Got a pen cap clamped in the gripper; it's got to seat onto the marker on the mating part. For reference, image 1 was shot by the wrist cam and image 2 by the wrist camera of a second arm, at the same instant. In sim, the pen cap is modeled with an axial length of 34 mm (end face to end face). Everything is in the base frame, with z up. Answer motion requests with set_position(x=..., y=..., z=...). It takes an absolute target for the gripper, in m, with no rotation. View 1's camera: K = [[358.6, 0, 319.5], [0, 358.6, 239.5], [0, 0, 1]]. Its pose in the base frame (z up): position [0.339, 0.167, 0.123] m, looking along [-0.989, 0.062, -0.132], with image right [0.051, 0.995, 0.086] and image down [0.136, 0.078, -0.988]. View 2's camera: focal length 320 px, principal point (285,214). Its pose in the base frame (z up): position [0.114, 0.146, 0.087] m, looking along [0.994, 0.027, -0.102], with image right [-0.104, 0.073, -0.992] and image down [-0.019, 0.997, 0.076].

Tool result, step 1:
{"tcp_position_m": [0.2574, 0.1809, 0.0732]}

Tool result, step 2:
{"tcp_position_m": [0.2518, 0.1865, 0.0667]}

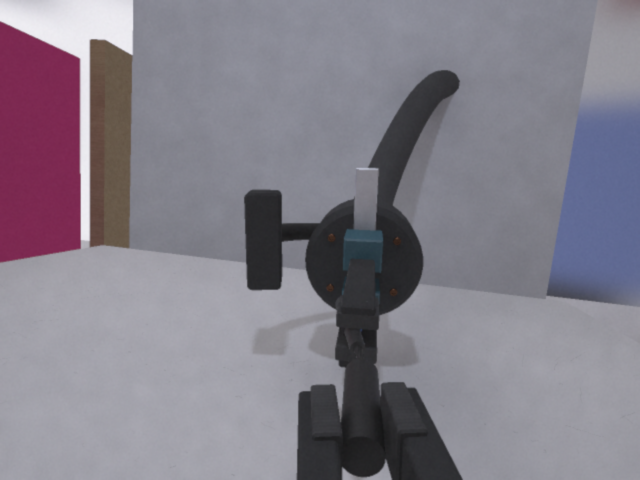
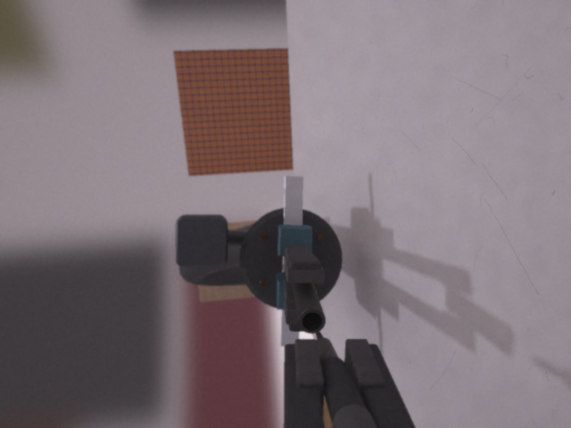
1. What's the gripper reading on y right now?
0.1865

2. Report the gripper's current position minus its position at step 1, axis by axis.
[-0.0056, 0.0056, -0.0065]

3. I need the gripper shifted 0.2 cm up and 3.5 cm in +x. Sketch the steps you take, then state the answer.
Now at [0.2518, 0.1865, 0.0667]
Move by [0.0350, 0.0000, 0.0020]
x: 0.2518 + 0.0350 = 0.2868
y: 0.1865 + 0.0000 = 0.1865
z: 0.0667 + 0.0020 = 0.0687
=> set_position(x=0.2868, y=0.1865, z=0.0687)

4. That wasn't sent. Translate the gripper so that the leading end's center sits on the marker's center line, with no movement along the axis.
set_position(x=0.2517, y=0.1881, z=0.0656)
